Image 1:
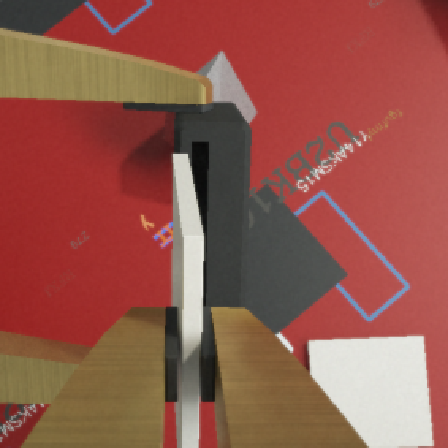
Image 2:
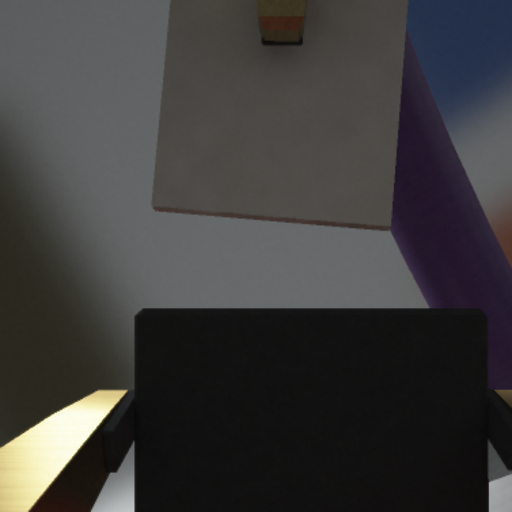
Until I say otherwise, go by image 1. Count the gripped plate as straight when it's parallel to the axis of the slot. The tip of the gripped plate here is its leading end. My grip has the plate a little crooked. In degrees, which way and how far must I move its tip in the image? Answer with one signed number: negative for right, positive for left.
-2°

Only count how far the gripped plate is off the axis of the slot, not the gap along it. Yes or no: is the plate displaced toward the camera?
Yes

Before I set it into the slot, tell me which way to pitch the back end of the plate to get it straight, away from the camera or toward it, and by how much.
Toward the camera by 5°

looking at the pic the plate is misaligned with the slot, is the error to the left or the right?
to the left

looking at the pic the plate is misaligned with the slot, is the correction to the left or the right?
to the right

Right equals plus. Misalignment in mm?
-4.6 mm
